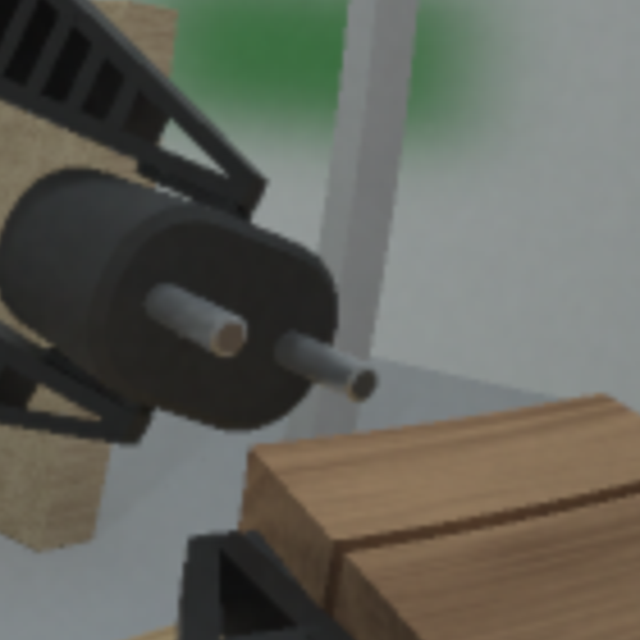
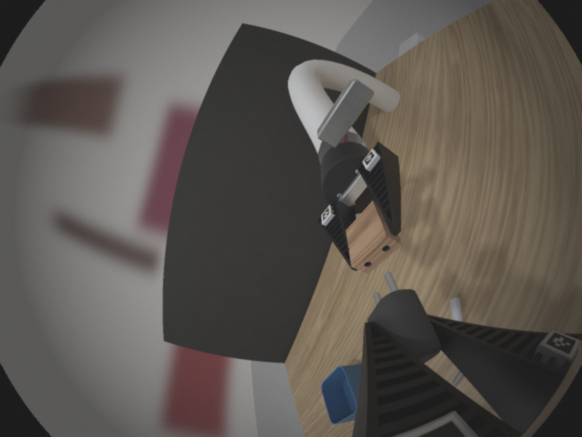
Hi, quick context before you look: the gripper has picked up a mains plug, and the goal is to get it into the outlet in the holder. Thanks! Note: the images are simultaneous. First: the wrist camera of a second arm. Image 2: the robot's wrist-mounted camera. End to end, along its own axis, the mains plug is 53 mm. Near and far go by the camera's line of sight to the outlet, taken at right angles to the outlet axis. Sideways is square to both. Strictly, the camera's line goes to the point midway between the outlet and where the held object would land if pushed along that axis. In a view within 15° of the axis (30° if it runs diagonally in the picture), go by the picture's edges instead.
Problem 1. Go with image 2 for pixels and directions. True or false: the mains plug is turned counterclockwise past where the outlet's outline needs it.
True

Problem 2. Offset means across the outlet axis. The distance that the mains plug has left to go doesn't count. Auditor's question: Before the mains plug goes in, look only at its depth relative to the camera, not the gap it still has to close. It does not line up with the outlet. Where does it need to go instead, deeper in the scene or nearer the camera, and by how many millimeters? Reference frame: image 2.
Deeper in the scene, 5.1 mm

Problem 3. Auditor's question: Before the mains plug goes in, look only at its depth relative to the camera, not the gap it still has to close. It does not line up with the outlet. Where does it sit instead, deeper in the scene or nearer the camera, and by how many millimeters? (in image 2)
Nearer the camera, 5.1 mm

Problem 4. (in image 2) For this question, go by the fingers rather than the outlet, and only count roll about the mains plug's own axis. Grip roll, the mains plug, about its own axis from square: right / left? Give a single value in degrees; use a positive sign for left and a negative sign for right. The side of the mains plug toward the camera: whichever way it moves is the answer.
-1.7

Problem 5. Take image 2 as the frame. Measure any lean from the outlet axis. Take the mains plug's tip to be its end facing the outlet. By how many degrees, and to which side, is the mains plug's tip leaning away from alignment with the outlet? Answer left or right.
8.9 degrees, left

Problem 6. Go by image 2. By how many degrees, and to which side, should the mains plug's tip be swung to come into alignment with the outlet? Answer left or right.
8.9 degrees, right
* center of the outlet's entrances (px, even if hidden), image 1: [422, 507]
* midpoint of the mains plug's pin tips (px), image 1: [300, 362]
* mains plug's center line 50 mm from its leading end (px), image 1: [112, 268]
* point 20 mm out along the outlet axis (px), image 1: [332, 424]
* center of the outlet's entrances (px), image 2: [376, 256]
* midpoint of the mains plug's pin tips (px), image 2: [381, 284]
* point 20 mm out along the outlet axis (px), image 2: [382, 280]
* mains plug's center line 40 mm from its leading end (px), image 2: [404, 343]
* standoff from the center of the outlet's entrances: 25.8 mm
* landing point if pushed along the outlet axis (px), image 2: [373, 252]
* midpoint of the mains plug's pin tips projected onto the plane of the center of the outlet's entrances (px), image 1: [413, 460]

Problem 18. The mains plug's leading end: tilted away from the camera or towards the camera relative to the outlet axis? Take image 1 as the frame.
away

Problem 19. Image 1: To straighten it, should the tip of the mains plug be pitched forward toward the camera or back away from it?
The tip should be pitched forward toward the camera.

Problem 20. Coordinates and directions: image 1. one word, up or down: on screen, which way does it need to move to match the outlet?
down

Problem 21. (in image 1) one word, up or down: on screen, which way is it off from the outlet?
up

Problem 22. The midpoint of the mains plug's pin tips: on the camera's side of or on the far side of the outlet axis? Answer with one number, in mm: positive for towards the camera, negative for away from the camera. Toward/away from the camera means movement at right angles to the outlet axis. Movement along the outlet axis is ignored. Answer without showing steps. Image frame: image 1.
+4.6
